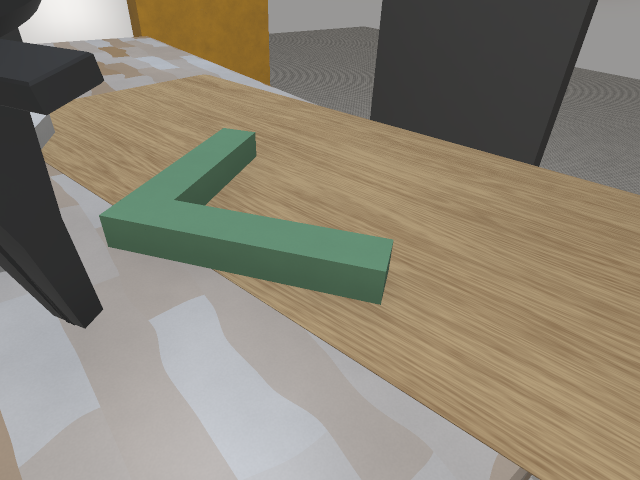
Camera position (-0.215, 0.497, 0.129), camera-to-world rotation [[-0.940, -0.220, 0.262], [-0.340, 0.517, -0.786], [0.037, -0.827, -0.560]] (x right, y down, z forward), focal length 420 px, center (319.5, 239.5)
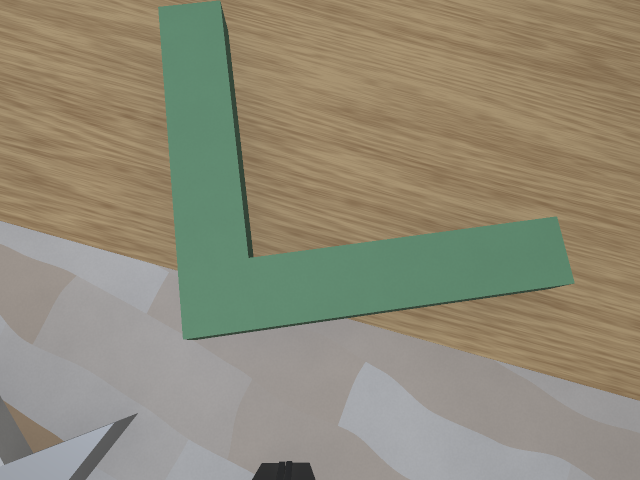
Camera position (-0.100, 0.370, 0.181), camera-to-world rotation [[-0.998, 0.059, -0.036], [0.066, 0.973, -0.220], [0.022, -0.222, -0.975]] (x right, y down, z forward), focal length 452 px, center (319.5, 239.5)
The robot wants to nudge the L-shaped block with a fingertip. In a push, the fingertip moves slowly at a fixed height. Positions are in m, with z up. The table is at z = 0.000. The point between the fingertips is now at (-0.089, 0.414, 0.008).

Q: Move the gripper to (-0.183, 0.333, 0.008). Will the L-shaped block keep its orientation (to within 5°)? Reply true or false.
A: false
